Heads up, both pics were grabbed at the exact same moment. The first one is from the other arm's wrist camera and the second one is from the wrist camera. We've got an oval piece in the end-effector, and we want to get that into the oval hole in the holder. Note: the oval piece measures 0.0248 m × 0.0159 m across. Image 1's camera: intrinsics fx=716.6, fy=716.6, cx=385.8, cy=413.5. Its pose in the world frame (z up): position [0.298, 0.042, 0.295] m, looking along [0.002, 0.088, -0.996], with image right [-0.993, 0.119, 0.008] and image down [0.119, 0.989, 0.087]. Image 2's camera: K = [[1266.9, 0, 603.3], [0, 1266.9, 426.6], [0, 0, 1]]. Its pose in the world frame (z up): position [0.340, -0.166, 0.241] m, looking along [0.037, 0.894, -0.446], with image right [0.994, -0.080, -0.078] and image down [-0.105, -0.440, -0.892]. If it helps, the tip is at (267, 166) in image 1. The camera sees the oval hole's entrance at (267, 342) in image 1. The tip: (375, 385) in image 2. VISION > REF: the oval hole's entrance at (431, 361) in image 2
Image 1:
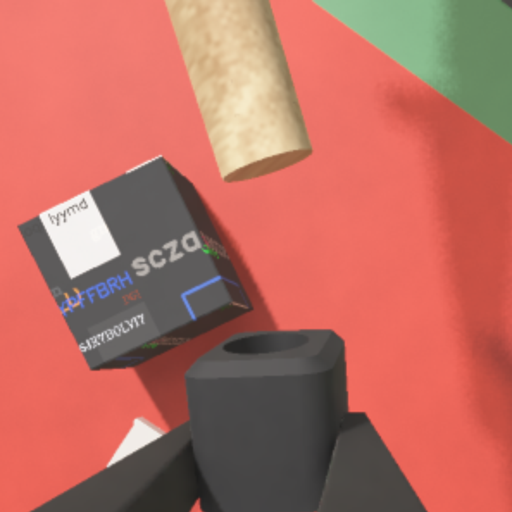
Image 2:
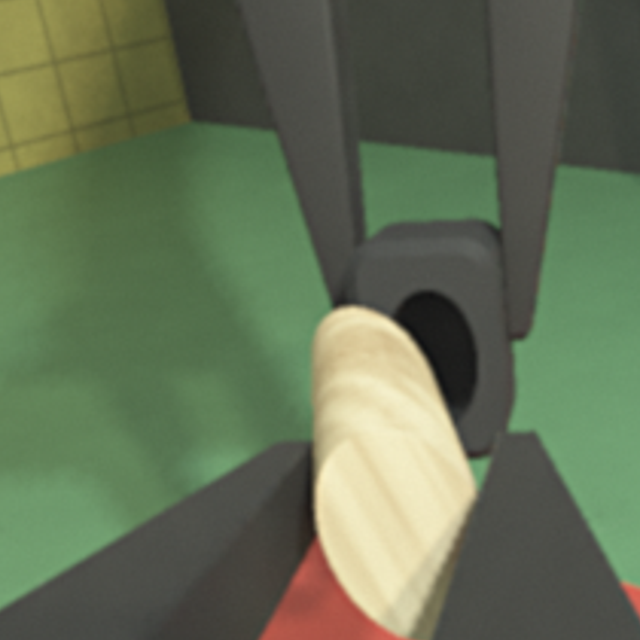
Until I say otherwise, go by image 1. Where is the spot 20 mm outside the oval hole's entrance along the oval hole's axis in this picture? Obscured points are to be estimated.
(258, 236)

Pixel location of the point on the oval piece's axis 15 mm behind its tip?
(240, 77)

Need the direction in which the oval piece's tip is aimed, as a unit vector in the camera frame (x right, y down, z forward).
[0.27, 0.93, 0.24]

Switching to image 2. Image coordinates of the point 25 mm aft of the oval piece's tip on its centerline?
(386, 431)

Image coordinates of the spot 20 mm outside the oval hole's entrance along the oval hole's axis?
(414, 391)

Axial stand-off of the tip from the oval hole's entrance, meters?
0.0320 m

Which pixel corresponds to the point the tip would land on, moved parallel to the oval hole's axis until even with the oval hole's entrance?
(409, 337)

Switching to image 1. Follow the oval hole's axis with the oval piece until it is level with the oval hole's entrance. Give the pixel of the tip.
(281, 345)

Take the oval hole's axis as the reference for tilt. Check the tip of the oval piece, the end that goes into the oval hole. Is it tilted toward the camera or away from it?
Toward the camera

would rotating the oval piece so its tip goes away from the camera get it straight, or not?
yes

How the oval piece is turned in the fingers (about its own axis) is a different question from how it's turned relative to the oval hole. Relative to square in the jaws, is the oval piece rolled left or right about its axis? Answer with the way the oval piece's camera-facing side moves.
Right

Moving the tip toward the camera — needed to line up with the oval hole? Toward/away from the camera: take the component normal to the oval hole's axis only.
No

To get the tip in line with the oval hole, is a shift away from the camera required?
Yes

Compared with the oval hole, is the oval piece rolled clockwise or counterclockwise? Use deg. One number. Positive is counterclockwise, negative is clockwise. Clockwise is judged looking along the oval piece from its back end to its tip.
23.5

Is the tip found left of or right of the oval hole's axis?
Right

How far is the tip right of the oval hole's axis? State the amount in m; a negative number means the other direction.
0.0027

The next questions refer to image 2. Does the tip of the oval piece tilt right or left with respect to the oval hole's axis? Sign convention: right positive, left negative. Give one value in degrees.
-13.3
